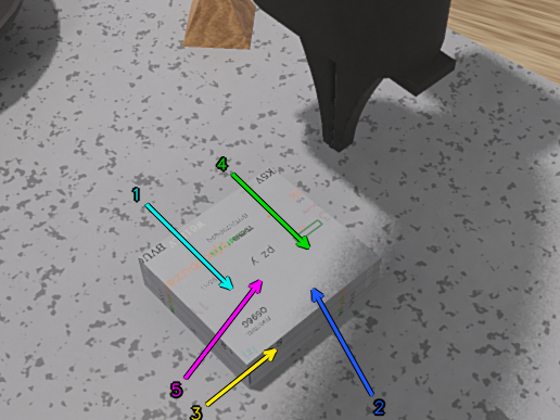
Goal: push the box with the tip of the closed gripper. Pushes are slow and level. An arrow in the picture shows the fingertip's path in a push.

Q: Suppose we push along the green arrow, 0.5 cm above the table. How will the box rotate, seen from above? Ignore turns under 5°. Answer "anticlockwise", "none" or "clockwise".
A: clockwise
